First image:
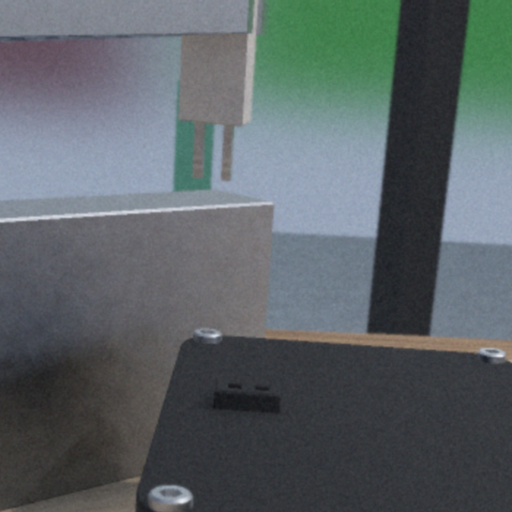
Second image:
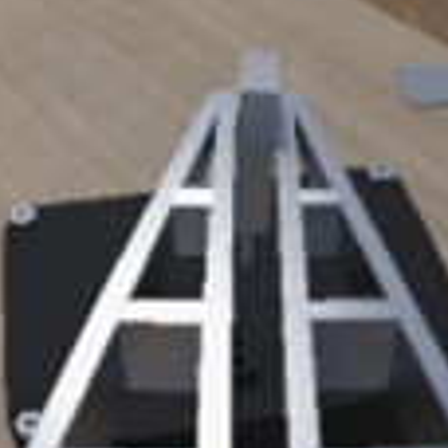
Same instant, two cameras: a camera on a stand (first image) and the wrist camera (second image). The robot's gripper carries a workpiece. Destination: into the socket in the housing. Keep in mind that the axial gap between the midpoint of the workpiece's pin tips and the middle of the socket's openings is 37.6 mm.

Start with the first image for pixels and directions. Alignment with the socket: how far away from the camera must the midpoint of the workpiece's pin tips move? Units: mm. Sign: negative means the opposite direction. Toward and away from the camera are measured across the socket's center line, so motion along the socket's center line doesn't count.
+0.1

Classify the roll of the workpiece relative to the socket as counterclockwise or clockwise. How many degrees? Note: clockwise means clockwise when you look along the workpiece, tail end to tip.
11° clockwise

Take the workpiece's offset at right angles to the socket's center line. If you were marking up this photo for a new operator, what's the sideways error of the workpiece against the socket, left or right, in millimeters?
Left, 8.8 mm

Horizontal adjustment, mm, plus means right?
8.8 mm
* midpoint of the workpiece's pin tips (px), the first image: (211, 178)
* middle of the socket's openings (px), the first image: (248, 386)
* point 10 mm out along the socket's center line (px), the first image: (251, 334)
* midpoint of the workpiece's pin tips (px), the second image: (245, 252)
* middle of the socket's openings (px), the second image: (236, 351)
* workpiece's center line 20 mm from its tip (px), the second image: (252, 163)
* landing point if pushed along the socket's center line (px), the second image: (246, 383)
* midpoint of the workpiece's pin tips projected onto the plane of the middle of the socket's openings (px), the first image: (201, 384)

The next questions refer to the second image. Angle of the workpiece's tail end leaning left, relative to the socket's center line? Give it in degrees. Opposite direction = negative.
-3

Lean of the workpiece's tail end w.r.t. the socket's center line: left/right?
right
